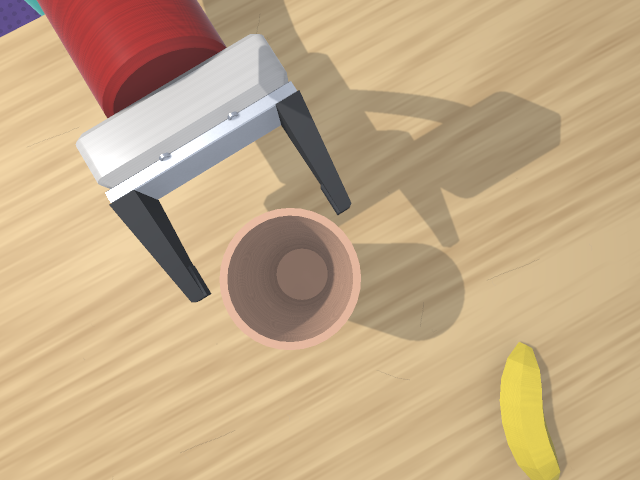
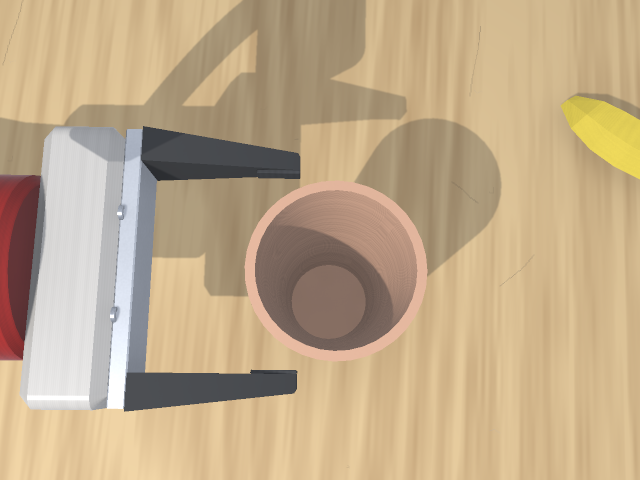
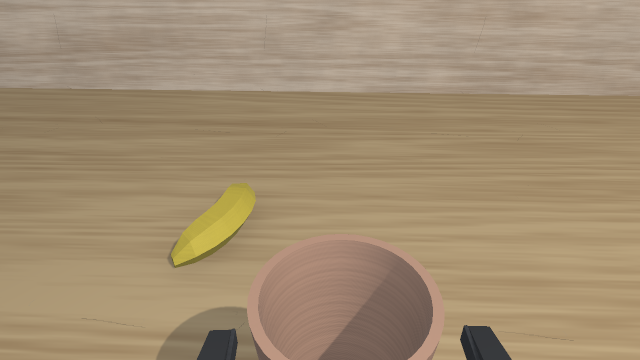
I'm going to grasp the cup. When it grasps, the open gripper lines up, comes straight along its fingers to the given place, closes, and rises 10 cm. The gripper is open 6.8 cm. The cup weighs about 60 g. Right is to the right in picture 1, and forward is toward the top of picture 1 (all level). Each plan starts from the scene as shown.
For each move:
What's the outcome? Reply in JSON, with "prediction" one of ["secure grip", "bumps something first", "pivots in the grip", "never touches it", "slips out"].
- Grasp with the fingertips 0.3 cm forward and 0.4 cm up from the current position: {"prediction": "slips out"}
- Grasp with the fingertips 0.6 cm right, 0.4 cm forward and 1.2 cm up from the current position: {"prediction": "never touches it"}
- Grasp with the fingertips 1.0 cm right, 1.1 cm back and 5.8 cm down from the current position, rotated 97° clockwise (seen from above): {"prediction": "secure grip"}
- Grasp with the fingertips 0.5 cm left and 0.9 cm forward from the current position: {"prediction": "slips out"}
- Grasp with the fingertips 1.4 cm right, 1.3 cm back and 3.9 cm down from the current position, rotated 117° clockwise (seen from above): {"prediction": "secure grip"}
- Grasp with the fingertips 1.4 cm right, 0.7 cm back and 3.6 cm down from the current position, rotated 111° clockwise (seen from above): {"prediction": "secure grip"}
